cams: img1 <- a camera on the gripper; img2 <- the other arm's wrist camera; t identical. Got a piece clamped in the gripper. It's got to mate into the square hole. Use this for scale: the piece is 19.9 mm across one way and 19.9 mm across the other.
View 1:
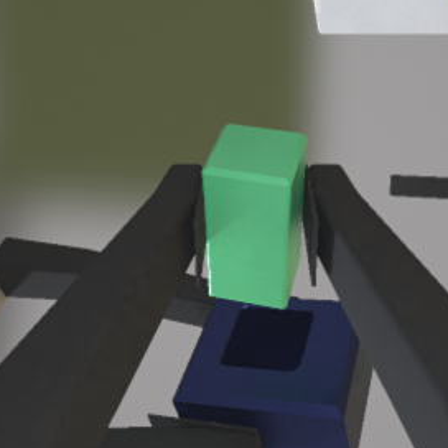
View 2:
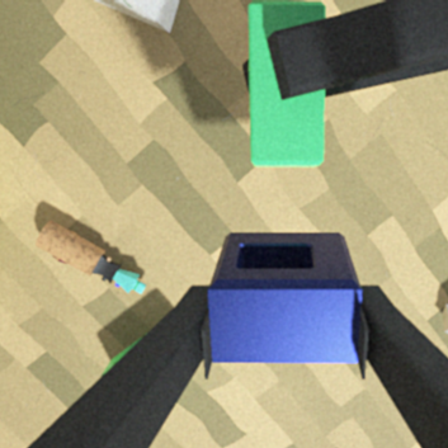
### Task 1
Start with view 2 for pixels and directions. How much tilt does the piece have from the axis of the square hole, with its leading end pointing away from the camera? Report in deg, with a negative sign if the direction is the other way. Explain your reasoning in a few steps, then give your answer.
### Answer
If it were straight, the piece would be seen about 80° from end-on
It's seen about 92° from end-on
Its back end leans 92 - 80 = 12° farther from the camera, so its leading end points closer to the camera
Final answer: -12

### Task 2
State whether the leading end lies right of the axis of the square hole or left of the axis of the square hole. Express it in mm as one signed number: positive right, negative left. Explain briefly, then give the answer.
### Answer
Leading end at [286, 166], square hole at [275, 255]
Gap along the axis ≈ 26.0 mm
Pushed straight in, it lands at [286, 252]
Its miss has a component of 11.0 px right
Scale that way ≈ 3.27 px/mm
Offset = 11.0 / 3.27 = 3.4 mm
Final answer: +3.4

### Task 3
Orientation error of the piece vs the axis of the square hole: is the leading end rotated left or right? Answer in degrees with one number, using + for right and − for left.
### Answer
0

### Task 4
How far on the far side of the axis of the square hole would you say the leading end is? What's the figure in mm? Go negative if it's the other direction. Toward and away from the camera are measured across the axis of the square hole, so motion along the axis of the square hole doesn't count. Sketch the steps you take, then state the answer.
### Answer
View 2: leading end at [286, 166], square hole at [275, 255]
View 1: leading end at [255, 278], square hole at [267, 336]
Let g be the gap along the axis, d the offset away from view 2's camera, and s the offset to the right in view 2
s ≈ 3.4 mm
In view 2 it looks 25.5 mm out along the axis: 0.94 g + 0.33 d = 25.5
In view 1 it looks 1.2 mm across the axis (right is positive): 0.9 d - 0.43 s = 1.2
Solving: g = 26.1 mm, d = 3.0 mm
Final answer: +3.0

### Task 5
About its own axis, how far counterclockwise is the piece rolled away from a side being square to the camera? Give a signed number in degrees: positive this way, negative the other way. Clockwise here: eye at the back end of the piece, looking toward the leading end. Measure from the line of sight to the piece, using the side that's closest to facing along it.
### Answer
+2

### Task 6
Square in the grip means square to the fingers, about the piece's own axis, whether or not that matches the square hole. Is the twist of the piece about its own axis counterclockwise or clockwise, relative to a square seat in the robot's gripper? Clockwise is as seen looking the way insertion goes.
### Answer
Clockwise
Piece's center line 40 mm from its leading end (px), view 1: [256, 151]
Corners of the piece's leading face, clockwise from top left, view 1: [232, 250], [295, 260], [282, 308], [214, 296]
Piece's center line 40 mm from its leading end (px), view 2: [286, 13]
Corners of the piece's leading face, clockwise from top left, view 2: [254, 165], [319, 165], [314, 166], [256, 167]
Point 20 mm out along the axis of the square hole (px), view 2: [274, 189]
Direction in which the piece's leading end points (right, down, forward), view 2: [0.00, 0.97, 0.23]
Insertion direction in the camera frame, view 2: [0.00, 0.90, 0.43]
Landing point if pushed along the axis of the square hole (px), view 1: [274, 345]

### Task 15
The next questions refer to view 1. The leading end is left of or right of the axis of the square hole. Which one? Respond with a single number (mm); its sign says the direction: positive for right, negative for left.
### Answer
+1.2

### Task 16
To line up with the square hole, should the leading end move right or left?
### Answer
Left
